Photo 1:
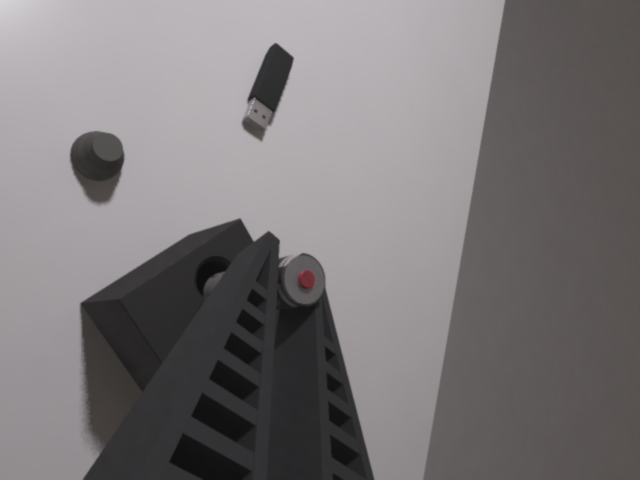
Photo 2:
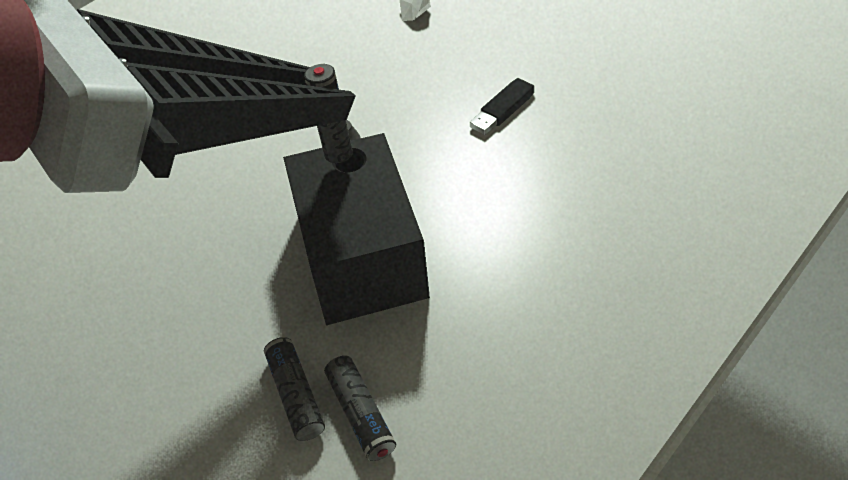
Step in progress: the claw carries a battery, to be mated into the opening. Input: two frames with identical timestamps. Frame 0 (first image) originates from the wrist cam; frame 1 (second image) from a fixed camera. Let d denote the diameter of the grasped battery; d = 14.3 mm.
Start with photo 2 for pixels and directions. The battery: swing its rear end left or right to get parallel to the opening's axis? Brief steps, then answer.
Leading end at [338, 154]
50 mm back along its center line: [319, 72]
If it were straight, that would be at [323, 75]
The difference has a component of 3.1 px left
At about 2.2 px/mm, that's 3.1 / 2.2 = 1.4 mm
Its rear end leans asin(1.4 / 50) = 2° that way, so its leading end points right
Answer: right
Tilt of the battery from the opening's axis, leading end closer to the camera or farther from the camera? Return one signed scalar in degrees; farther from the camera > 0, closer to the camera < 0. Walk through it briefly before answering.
If it were straight, the battery would be seen about 47° from end-on
It's seen about 50° from end-on
Its rear end leans 50 - 47 = 3° farther from the camera, so its leading end points closer to the camera
Answer: -3
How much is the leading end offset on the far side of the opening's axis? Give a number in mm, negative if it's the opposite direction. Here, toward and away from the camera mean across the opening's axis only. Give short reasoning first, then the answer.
Photo 2: leading end at [338, 154], opening at [349, 159]
Photo 1: leading end at [222, 293], opening at [216, 280]
Let g be the gap along the axis, d the offset away from photo 2's camera, and s the offset to the right in photo 2
s ≈ -4.6 mm
In photo 2 it looks 3.7 mm out along the axis: 0.72 g + 0.69 d + 0.01 s = 3.7
In photo 1 it looks 4.8 mm across the axis (down is positive): -0.93 d - 0.37 s = 4.8
Solving: g = 8.4 mm, d = -3.3 mm
Answer: -3.3
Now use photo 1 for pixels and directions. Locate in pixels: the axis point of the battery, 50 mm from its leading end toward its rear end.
[305, 279]
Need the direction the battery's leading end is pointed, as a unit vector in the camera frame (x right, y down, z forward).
[-0.60, 0.16, 0.79]
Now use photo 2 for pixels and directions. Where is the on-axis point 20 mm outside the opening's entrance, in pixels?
[343, 131]
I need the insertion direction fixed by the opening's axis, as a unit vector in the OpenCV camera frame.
[0.06, 0.64, 0.77]
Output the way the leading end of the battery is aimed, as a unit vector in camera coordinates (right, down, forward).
[0.10, 0.67, 0.73]
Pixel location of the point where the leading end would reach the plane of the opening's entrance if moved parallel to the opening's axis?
[341, 166]
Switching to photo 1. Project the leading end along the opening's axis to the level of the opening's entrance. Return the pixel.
[211, 294]
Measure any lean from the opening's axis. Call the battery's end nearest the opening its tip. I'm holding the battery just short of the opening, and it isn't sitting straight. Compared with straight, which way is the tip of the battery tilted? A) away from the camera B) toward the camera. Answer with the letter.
A
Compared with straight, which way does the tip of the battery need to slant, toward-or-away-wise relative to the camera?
Toward the camera
